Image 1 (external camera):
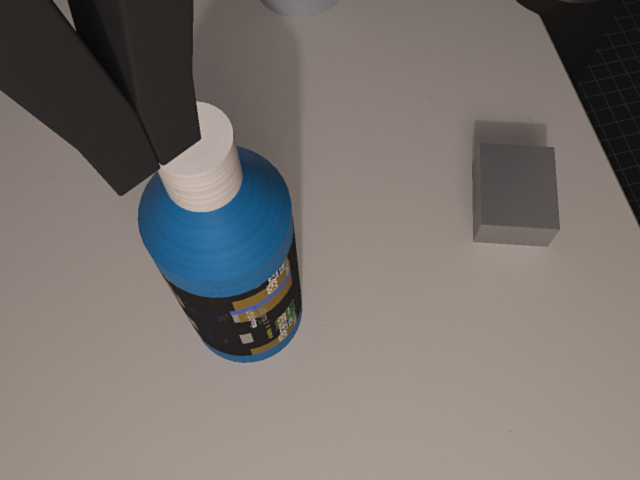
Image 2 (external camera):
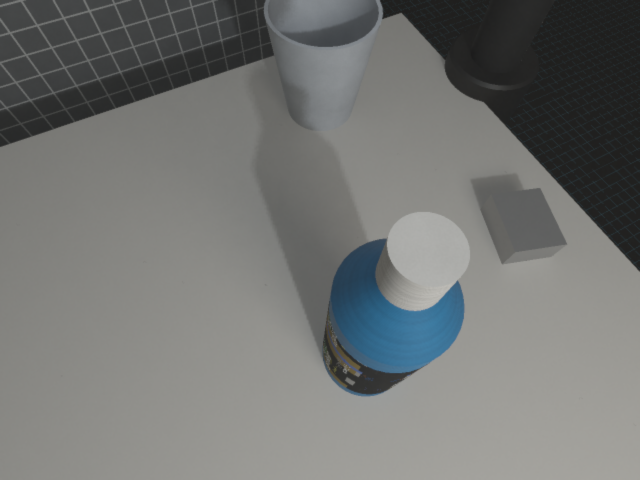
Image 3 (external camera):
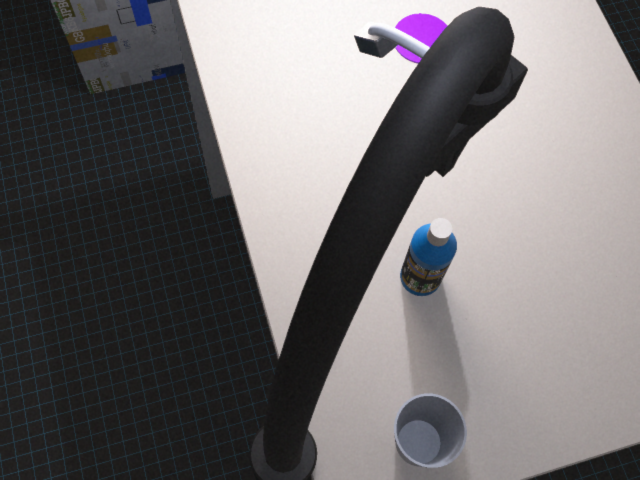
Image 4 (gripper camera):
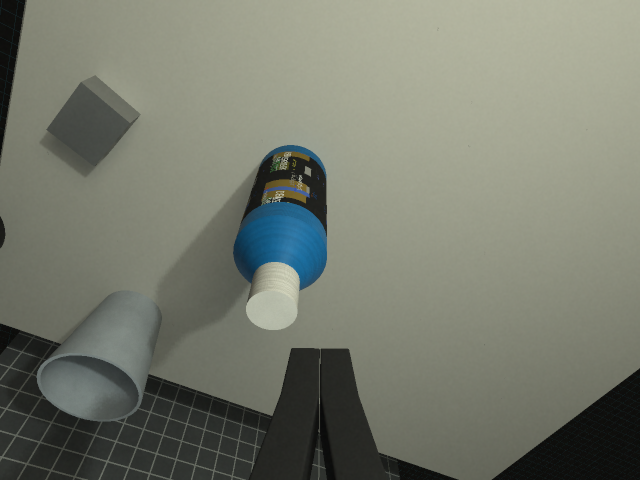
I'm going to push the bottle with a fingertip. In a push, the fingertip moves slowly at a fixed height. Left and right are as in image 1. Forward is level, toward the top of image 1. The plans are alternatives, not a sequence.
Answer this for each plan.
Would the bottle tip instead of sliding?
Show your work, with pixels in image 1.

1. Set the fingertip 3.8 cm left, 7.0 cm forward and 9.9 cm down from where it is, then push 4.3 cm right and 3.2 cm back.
Center of mass: [231, 259]
Path: [121, 120] to [233, 197]
The push is 15.3 cm up, and the edge of the base is 3.0 cm past the center of mass.
Tipping takes table friction over about 0.2, and most tables have more.
Answer: Yes

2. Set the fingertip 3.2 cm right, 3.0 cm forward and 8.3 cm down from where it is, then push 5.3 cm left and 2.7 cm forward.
Center of mass: [231, 259]
Path: [306, 193] to [152, 124]
The push is 16.9 cm up, and the edge of the base is 3.0 cm past the center of mass.
Tipping takes table friction over about 0.2, and most tables have more.
Answer: Yes
